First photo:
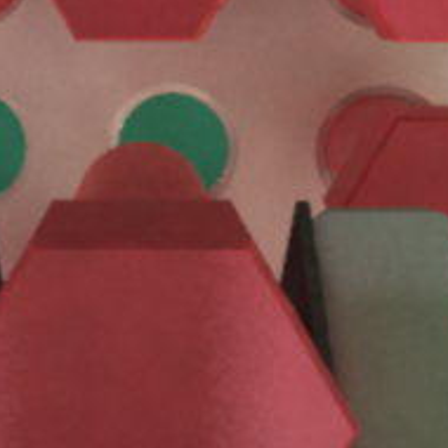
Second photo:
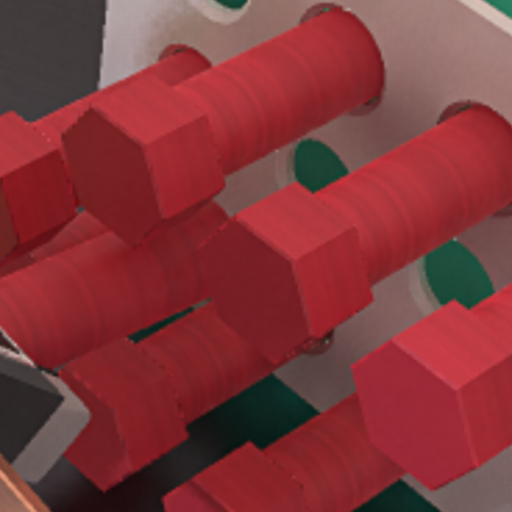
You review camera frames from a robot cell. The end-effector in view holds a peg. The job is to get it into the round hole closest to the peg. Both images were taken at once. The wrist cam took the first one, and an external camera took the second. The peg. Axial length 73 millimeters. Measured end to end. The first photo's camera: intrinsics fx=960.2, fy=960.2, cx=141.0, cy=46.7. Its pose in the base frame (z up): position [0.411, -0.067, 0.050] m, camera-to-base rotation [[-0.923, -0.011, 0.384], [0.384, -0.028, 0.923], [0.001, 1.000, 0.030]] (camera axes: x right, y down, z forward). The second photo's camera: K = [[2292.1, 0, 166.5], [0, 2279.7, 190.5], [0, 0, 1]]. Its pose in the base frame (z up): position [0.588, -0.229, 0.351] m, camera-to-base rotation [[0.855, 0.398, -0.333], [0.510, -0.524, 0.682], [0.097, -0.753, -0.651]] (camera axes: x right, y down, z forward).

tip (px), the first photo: [141, 207]
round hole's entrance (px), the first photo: [172, 149]
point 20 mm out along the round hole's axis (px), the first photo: [162, 168]
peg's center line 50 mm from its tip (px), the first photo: [141, 317]
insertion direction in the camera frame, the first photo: [0.10, -0.03, 0.99]
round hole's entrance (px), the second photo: [316, 188]
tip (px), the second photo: [213, 241]
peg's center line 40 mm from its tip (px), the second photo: [29, 322]
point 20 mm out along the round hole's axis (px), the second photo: [241, 230]
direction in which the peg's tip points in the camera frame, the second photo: [0.80, -0.34, 0.49]
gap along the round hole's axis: 29.6 mm
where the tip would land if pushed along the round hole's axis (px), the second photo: [327, 178]
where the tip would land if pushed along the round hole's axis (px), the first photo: [159, 172]

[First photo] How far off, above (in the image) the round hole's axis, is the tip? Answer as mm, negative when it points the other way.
-3.8

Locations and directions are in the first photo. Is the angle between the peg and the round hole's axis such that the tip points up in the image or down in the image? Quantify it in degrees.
down, 0.7°

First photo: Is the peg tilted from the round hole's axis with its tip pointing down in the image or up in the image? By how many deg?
down, 0.7°

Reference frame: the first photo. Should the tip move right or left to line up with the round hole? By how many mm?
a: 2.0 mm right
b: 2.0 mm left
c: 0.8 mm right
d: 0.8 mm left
a

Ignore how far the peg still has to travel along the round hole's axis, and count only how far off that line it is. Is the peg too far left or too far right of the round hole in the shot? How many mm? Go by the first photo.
Left, 2.0 mm

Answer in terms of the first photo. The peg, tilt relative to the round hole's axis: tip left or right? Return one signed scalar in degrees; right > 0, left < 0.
-6.0

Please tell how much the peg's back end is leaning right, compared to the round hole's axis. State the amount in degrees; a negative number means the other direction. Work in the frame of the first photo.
+6.0

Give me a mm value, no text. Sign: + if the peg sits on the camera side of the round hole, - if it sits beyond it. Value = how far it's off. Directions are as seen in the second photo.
4.3
